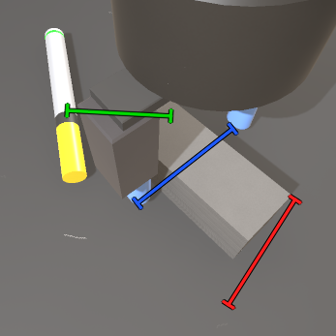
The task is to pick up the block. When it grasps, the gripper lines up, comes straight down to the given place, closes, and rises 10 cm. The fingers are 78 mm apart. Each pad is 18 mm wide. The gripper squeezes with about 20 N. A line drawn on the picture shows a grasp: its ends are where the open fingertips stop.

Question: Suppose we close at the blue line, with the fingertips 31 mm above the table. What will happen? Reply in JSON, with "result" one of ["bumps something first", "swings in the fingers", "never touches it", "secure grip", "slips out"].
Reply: {"result": "secure grip"}
